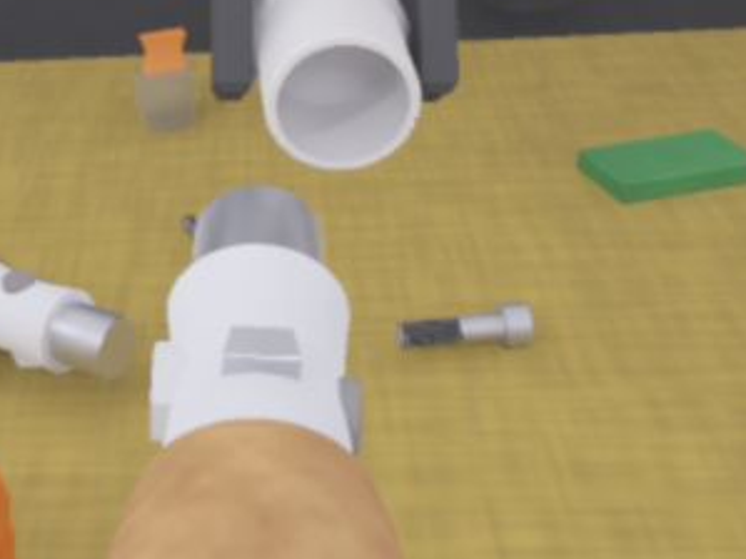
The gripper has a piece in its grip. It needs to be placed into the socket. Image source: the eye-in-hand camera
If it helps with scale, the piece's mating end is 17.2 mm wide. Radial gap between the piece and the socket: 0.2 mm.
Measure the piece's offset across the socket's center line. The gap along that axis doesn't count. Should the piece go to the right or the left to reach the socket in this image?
The right

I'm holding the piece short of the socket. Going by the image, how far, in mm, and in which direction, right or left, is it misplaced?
14.2 mm, left

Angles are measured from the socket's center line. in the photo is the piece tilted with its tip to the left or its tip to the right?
right

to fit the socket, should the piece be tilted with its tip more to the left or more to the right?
left

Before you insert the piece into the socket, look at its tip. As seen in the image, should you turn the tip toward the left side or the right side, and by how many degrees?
The left side, 5 degrees

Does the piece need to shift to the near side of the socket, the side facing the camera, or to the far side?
near

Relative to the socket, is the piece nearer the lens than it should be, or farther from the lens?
Farther

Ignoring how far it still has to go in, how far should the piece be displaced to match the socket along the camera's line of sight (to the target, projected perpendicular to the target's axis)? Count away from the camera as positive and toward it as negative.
-15.8 mm

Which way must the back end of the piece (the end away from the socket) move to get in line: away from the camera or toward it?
Toward it

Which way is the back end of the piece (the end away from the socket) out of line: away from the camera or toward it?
Away from the camera

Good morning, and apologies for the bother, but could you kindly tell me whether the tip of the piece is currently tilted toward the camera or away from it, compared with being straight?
Toward
